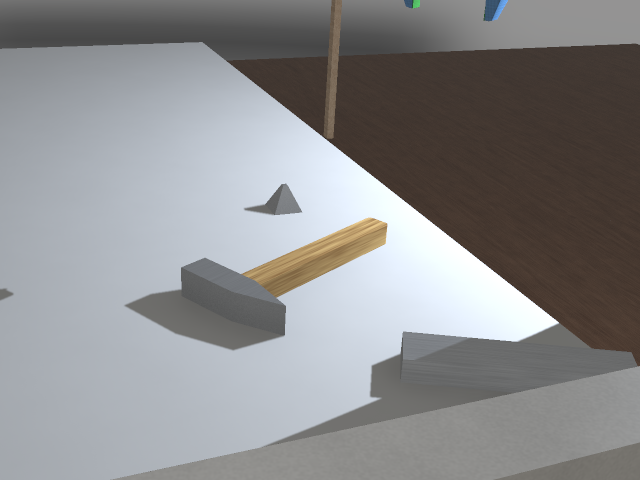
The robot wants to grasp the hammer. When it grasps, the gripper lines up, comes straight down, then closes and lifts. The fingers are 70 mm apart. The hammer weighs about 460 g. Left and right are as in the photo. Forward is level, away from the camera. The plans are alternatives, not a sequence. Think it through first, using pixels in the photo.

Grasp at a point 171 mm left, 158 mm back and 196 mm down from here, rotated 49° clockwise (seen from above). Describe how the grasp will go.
Open fingertips: [239, 263] and [240, 302]
Their height above the table: 11 mm
Way in: a finger hits the hammer at [249, 287].
Answer: A finger hits the hammer on the way in.

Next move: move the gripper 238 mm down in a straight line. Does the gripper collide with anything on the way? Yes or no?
Path of the gripper's tip: [450, 13] to [422, 254]
Height above the table: 207 mm to -30 mm
After 208 mm, a finger hits the table at [398, 215].
Answer: Yes
